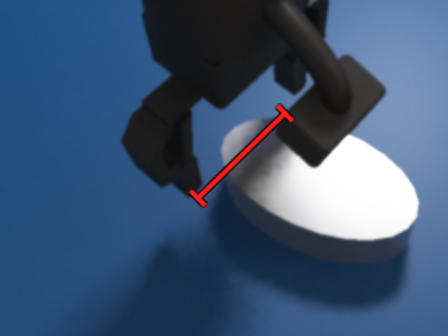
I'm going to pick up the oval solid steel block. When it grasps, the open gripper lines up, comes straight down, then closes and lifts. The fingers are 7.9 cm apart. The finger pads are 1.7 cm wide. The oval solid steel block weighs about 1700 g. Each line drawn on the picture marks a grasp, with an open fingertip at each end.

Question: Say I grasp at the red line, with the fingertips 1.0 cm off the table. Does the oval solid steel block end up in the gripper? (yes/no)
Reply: no
